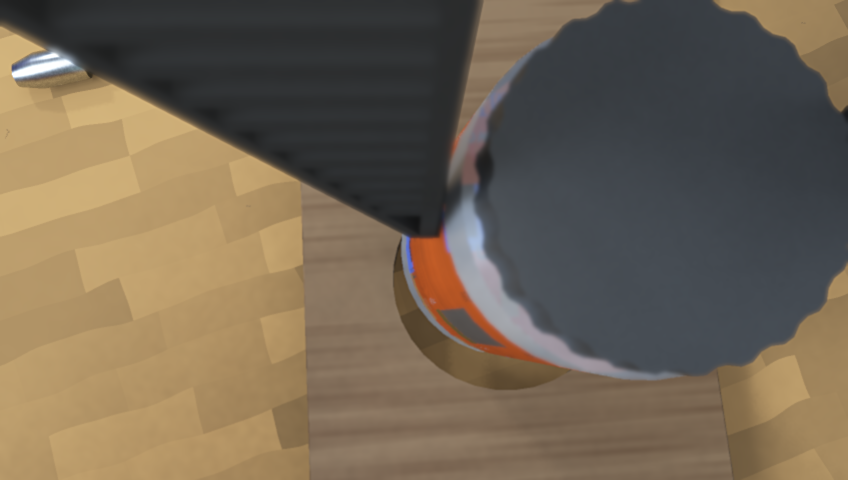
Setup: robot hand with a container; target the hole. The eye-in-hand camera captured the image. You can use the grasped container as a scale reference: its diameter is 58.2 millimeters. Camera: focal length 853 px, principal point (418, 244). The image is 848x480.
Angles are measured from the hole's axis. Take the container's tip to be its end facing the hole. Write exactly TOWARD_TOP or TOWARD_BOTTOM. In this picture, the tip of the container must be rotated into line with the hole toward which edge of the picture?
TOWARD_BOTTOM
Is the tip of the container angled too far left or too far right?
Too far left
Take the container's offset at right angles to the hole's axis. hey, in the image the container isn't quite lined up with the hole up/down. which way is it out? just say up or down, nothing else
up
